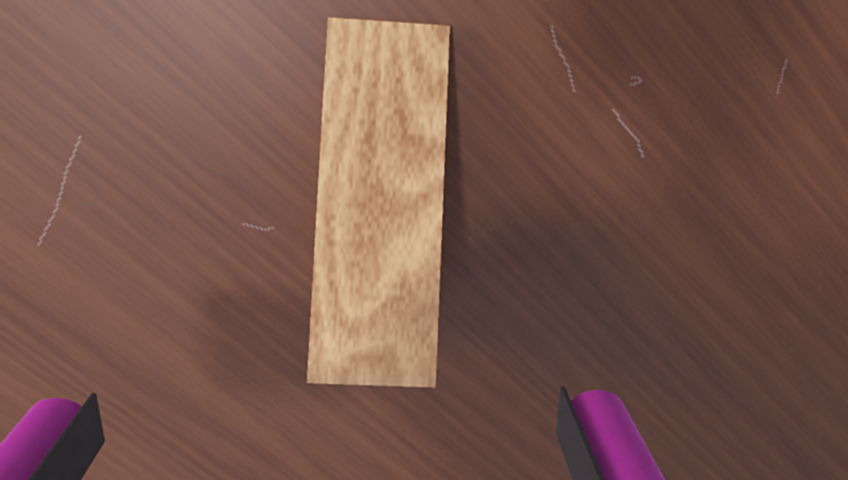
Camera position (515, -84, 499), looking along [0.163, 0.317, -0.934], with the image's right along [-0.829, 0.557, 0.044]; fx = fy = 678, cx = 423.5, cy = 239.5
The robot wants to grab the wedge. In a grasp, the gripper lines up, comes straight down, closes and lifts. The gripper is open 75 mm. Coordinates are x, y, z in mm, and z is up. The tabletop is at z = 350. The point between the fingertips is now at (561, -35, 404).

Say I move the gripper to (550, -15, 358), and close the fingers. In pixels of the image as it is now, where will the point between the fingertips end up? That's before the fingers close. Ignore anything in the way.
(434, 332)

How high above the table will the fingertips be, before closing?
8 mm

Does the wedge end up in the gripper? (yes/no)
no
